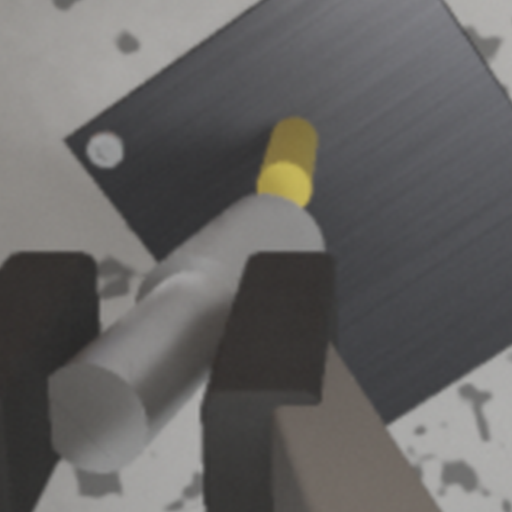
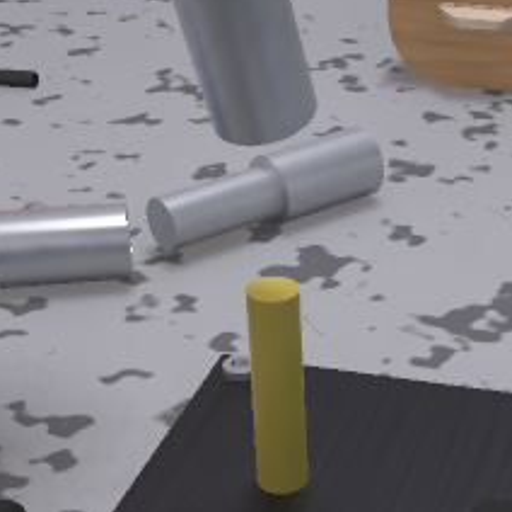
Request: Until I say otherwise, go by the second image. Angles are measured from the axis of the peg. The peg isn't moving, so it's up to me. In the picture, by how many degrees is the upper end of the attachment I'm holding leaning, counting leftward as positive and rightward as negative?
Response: 11°

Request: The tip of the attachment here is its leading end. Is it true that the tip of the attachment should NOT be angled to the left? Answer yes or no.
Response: no

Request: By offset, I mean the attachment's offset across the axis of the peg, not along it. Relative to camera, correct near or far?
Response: Far

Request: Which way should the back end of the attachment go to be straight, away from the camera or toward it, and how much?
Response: Away from the camera, 10 degrees.

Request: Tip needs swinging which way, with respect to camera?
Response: Toward the camera.

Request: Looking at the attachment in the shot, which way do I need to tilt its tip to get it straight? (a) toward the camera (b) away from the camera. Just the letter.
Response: a
